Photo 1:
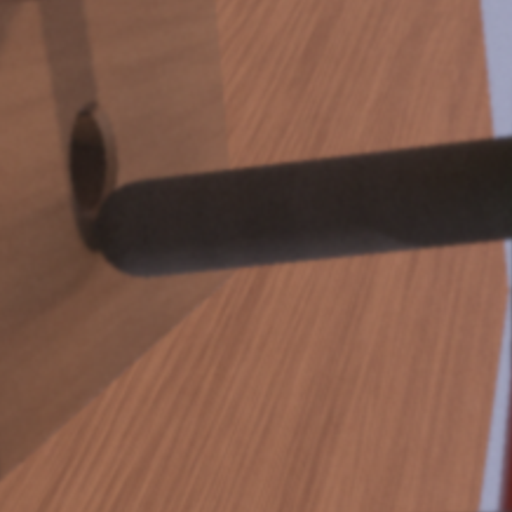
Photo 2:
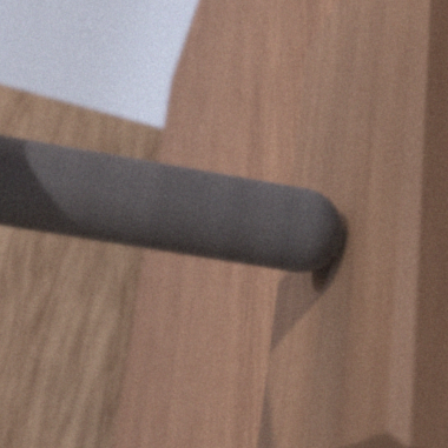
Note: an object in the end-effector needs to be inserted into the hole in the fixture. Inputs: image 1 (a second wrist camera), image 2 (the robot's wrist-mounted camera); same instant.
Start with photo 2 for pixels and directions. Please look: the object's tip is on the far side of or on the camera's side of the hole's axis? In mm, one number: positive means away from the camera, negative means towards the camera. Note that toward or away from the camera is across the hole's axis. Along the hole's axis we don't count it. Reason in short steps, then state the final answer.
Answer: Photo 2: tip at (340, 237), hole at (320, 251)
Photo 1: tip at (100, 233), hole at (94, 161)
Let g be the gap along the axis, d the offset away from photo 2's camera, and s the offset downward in photo 2
s ≈ -2.0 mm
In photo 2 it looks -1.6 mm out along the axis: 0.95 g + 0.3 d = -1.6
In photo 1 it looks 6.4 mm across the axis (down is positive): -0.96 d - 0.28 s = 6.4
Solving: g = 0.2 mm, d = -6.1 mm
Final answer: -6.1

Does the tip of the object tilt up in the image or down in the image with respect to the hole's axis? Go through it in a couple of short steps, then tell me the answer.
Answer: Tip at (340, 237)
30 mm back along its center line: (40, 186)
If it were straight, that would be at (44, 161)
The difference has a component of 26.0 px down in the image
At about 10.51 px/mm, that's 26.0 / 10.51 = 2.5 mm
Its back end leans asin(2.5 / 30) = 5° that way, so its tip points up in the image
Final answer: Up

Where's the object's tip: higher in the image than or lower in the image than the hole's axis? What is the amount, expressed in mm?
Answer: Higher, 2.0 mm

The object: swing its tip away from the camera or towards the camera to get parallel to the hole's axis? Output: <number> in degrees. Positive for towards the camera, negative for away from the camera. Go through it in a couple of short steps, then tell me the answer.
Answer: If it were straight, the object would be seen about 71° from end-on
It's seen about 75° from end-on
Its back end leans 75 - 71 = 4° away from the camera, so its tip points towards the camera
Final answer: -4
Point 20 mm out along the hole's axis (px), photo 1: (317, 153)
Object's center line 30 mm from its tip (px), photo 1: (432, 196)
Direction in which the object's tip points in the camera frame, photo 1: [-0.97, 0.12, 0.20]
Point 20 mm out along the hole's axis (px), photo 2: (140, 206)
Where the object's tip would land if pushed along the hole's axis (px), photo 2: (342, 237)
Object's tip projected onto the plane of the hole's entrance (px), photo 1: (98, 233)
